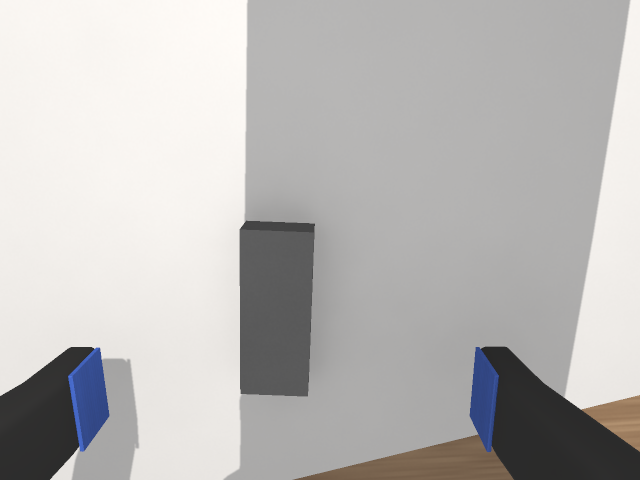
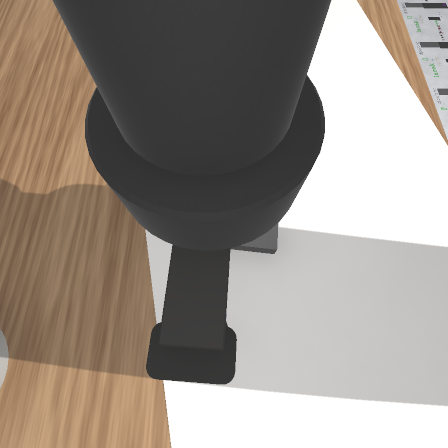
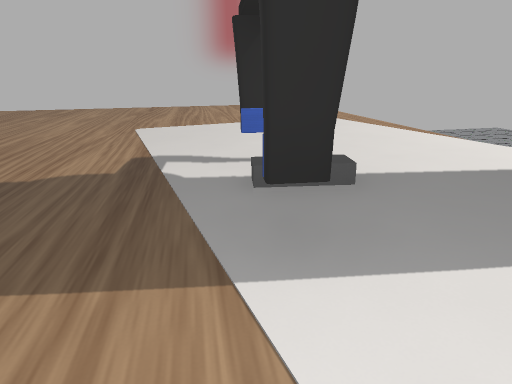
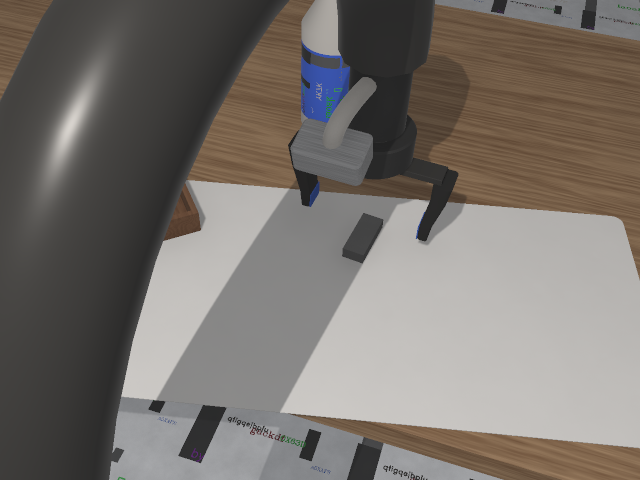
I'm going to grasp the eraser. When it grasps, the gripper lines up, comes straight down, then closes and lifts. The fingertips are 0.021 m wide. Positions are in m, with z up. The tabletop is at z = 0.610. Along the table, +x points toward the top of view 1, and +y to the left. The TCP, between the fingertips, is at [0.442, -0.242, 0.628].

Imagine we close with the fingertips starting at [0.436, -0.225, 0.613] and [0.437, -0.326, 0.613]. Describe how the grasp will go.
It slips out as the fingers close.
